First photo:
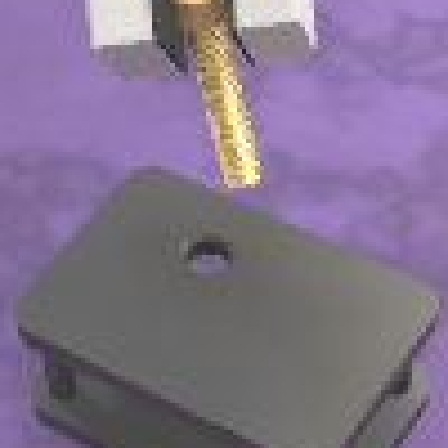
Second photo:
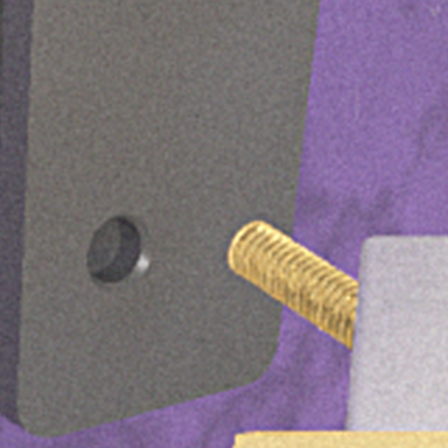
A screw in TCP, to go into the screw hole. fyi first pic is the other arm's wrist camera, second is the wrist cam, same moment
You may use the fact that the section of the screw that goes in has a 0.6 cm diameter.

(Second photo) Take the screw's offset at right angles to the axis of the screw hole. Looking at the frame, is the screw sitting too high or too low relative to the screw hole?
Too high

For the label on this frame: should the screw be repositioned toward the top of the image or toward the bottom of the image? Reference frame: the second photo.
Bottom

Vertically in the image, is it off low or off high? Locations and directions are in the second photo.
High

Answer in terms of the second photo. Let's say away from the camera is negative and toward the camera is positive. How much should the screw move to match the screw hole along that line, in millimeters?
-3.3 mm

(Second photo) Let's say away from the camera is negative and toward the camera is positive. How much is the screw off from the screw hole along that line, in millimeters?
+3.3 mm

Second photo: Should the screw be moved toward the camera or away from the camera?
away from the camera

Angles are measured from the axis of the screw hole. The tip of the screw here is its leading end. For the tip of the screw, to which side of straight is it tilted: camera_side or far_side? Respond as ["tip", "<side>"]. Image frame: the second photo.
["tip", "camera_side"]

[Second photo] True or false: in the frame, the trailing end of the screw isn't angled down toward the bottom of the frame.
False

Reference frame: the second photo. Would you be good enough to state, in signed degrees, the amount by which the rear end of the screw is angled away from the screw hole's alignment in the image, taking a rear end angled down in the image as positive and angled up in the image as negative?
+10°
